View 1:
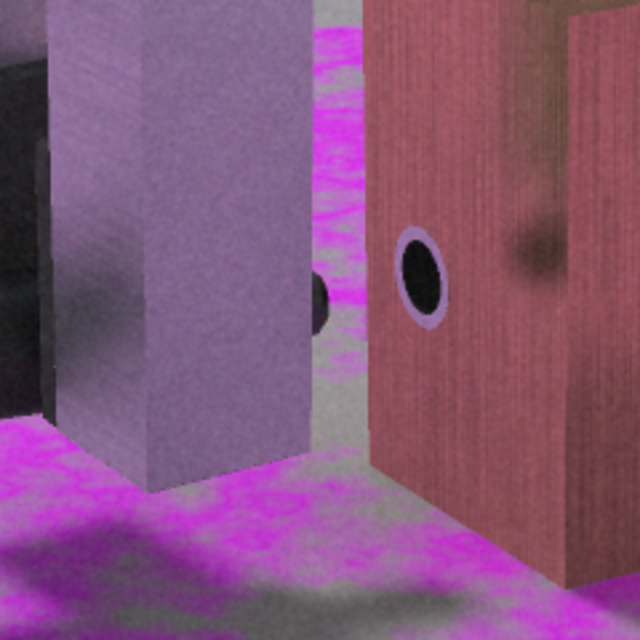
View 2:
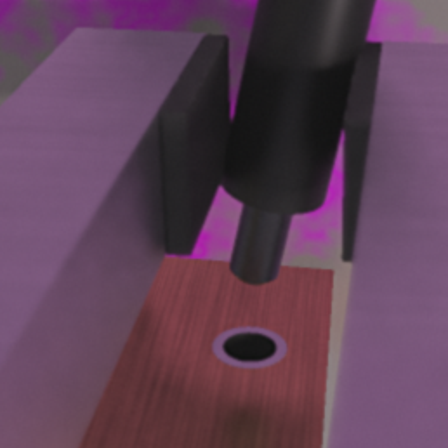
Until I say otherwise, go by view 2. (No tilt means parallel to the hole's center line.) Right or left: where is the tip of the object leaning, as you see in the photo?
left
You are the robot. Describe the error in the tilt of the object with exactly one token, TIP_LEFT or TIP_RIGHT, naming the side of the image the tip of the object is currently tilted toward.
TIP_LEFT
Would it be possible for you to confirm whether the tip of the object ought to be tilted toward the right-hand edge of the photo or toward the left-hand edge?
It ought to be tilted toward the right-hand edge.
